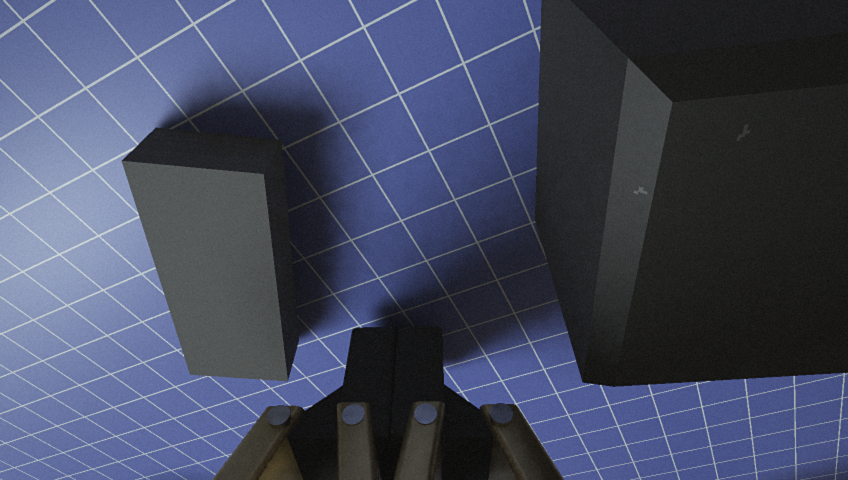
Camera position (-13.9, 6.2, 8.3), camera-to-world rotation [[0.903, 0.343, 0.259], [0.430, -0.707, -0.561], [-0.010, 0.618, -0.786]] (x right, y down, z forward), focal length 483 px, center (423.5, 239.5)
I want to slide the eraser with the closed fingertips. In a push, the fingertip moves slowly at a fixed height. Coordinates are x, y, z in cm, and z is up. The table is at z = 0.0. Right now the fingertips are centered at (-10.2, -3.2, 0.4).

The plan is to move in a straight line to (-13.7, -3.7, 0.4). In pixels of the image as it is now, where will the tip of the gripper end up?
(259, 330)

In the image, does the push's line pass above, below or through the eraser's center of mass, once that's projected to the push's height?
Below it

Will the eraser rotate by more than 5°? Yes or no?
Yes
